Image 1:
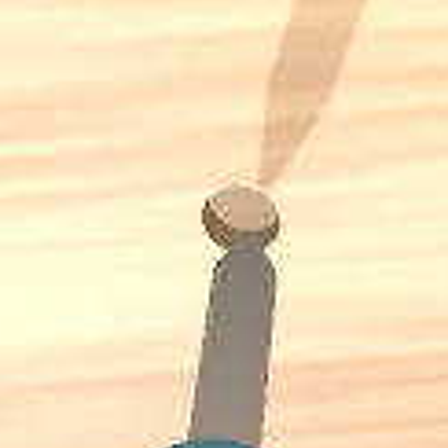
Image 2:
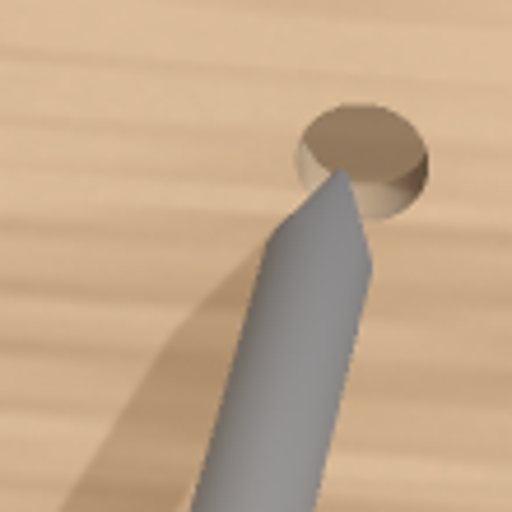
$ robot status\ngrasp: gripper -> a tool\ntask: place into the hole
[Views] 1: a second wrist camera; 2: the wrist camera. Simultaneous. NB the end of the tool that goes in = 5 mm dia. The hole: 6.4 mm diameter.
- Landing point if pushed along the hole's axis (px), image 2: [343, 157]
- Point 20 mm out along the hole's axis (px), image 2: [336, 384]
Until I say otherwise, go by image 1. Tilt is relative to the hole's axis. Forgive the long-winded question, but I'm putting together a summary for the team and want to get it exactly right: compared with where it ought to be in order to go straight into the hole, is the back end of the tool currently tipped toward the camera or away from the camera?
Toward
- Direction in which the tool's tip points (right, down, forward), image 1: [-0.07, -0.57, 0.82]
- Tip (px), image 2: [340, 176]
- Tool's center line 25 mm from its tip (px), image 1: [230, 395]
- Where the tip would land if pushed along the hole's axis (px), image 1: [253, 222]
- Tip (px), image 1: [250, 233]
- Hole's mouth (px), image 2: [362, 163]
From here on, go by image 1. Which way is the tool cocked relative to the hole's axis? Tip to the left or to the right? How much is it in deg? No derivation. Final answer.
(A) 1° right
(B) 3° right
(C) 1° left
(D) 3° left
D
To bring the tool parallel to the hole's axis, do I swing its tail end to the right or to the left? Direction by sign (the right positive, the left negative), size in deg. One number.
-3
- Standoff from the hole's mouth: 1.8 mm
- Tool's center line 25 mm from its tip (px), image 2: [259, 484]
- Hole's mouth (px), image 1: [241, 220]
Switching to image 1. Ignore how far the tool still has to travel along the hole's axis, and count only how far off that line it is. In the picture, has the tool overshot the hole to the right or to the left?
It has overshot to the right.
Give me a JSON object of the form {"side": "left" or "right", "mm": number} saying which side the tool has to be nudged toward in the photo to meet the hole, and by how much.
{"side": "left", "mm": 1.0}
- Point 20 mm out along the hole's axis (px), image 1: [207, 357]
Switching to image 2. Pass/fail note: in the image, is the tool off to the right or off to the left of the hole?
Off to the left
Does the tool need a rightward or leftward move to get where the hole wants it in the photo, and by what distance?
Rightward, 1.0 mm
